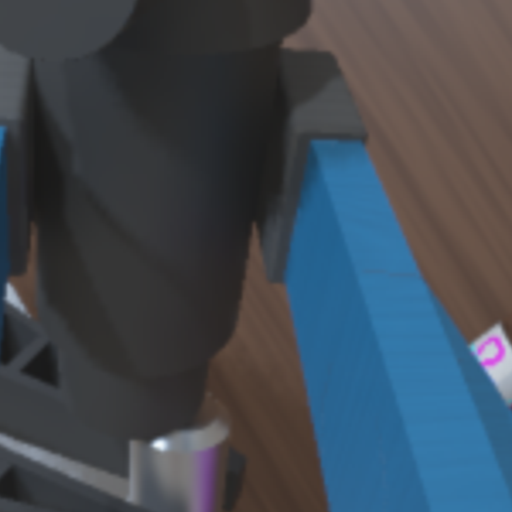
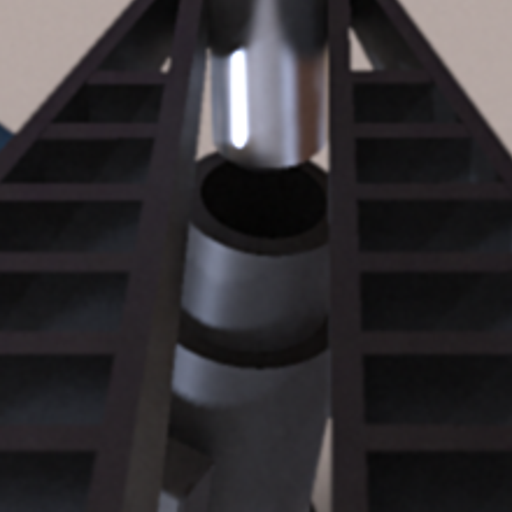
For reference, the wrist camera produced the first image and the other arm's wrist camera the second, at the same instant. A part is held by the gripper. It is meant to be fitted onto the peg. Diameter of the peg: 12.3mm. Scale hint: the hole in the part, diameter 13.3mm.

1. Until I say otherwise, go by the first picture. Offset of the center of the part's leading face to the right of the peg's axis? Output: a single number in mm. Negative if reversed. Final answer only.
-6.1

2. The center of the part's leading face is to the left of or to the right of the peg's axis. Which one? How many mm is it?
left, 6.1 mm

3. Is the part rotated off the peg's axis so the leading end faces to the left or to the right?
left

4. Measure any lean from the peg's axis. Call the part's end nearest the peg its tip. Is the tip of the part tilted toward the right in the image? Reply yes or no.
no

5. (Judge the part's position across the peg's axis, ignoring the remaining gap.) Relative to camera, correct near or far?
Near

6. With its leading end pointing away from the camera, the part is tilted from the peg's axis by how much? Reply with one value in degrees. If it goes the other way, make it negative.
10
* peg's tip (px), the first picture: (181,408)
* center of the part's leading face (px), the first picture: (132,385)
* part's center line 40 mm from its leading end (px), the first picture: (153,94)
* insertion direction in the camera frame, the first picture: [-0.06, 0.90, 0.44]
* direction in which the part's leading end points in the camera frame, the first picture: [-0.10, 0.80, 0.59]
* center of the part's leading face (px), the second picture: (263,196)
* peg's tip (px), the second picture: (270,149)
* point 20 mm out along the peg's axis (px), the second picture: (273,301)
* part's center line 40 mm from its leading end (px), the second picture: (220,460)
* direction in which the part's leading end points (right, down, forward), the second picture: [0.14, -0.84, -0.53]
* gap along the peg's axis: 1.7 mm
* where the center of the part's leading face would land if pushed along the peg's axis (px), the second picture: (263,182)
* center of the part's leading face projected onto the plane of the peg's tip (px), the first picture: (132,396)
